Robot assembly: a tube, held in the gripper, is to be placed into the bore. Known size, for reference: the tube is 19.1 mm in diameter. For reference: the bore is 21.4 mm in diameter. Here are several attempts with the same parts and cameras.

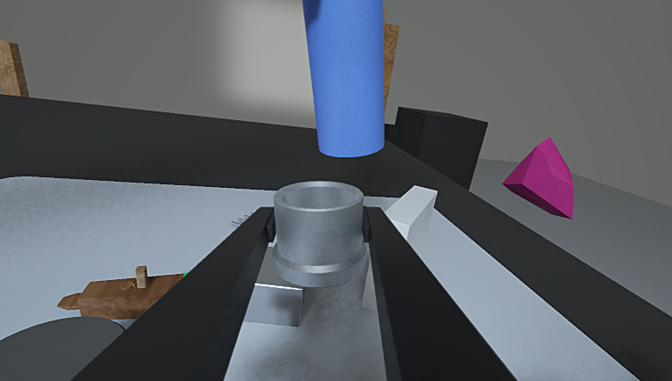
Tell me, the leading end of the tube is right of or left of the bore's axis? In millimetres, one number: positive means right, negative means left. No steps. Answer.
9.6

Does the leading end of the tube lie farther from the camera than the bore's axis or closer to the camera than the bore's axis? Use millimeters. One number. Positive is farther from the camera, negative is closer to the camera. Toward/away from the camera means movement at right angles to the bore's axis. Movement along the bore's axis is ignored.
3.5

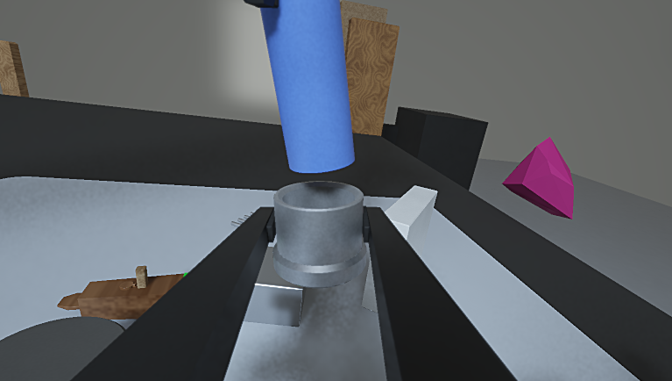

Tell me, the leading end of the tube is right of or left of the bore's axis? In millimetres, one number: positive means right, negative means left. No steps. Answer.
1.1

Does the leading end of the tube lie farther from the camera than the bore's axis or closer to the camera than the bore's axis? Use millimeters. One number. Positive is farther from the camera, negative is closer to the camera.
1.6

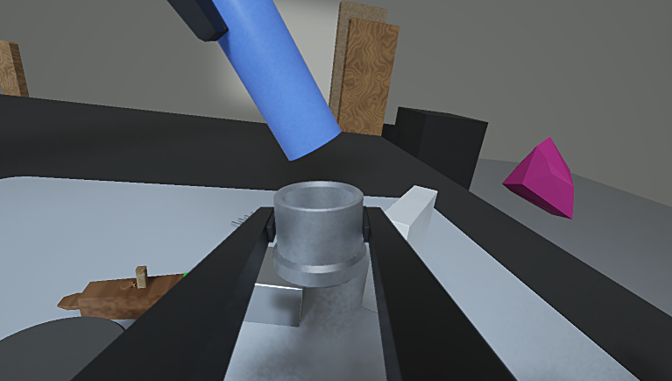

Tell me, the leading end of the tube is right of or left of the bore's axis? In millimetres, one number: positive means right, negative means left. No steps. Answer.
-0.9

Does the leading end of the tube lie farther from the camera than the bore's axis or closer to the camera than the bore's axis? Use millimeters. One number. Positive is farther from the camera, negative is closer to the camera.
12.8

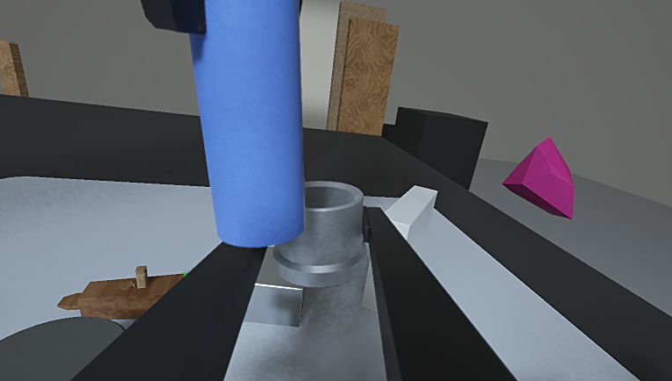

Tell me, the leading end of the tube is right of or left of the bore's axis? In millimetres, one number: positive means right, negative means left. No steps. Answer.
-14.6

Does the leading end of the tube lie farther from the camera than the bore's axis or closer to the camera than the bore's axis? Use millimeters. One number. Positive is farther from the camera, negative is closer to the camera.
-23.0

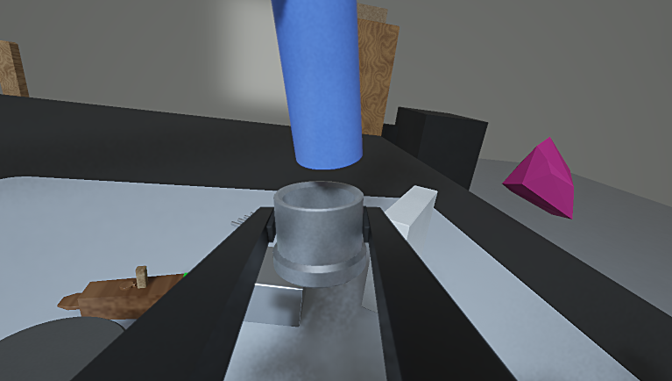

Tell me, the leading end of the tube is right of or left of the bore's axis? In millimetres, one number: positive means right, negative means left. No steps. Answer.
3.2

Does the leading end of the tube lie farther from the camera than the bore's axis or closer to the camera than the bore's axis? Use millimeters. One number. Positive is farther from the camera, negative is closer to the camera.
1.0

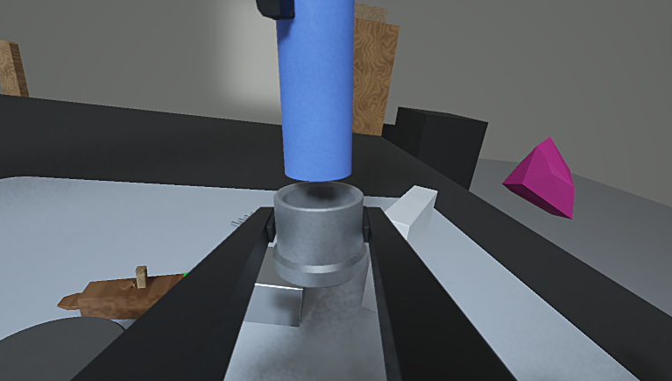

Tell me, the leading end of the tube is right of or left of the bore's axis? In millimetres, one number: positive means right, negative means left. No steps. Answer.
0.0

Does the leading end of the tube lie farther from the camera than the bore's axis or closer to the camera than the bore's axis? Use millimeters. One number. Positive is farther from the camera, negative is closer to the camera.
0.0

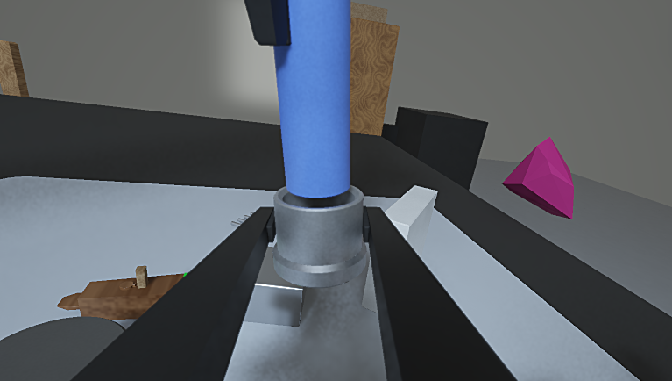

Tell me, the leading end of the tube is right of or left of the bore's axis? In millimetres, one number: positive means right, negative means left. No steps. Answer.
0.0

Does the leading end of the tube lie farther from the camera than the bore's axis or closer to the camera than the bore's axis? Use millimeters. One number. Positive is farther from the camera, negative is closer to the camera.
1.9

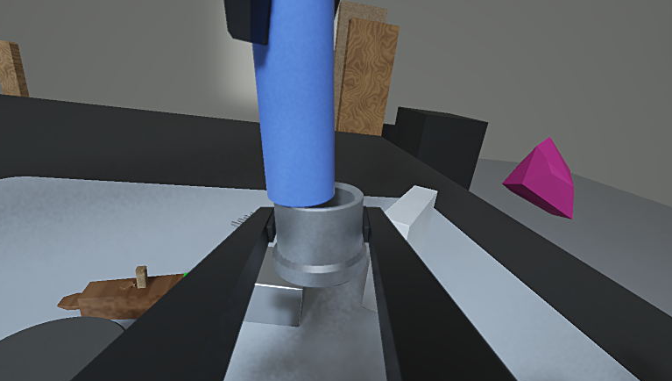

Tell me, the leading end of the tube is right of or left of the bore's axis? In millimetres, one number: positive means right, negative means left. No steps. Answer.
-5.1

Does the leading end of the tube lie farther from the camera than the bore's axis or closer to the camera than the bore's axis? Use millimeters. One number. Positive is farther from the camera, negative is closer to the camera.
-2.5
